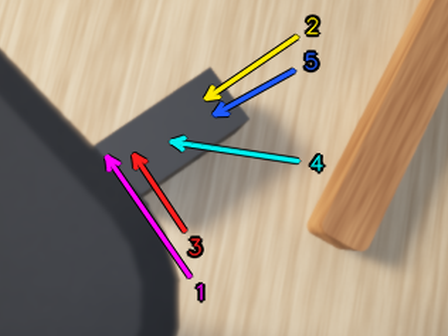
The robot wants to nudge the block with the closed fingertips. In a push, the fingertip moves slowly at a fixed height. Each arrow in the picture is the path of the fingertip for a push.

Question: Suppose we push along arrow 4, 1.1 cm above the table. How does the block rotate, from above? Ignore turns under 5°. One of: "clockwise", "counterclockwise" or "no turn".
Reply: counterclockwise
